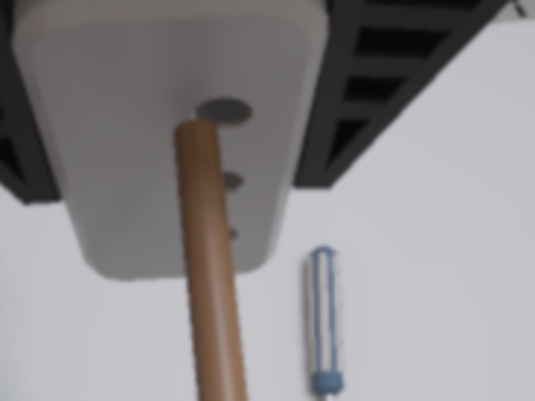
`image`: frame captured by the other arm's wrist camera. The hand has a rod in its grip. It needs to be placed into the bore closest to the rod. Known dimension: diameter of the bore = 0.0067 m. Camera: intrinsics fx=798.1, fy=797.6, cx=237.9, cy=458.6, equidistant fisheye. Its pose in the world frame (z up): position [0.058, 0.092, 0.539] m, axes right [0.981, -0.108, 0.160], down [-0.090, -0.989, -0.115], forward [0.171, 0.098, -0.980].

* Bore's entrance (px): [222, 114]
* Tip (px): [195, 131]
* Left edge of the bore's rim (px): [193, 116]
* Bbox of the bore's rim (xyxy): [193, 98, 251, 129]
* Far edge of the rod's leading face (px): [196, 143]
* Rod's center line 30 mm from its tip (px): [221, 385]
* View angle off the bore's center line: 57°
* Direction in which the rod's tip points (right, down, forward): [-0.10, -0.98, 0.15]
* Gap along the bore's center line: 2 mm
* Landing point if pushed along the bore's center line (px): [194, 117]
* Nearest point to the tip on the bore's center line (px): [223, 128]
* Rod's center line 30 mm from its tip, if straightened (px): [210, 386]

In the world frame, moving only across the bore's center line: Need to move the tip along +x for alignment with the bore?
Yes

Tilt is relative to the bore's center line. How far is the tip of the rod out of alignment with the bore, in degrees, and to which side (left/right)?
2 degrees, left

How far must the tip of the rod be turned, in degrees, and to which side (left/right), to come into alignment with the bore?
2 degrees, right

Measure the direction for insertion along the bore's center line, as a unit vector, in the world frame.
[0.05, 1.00, -0.04]
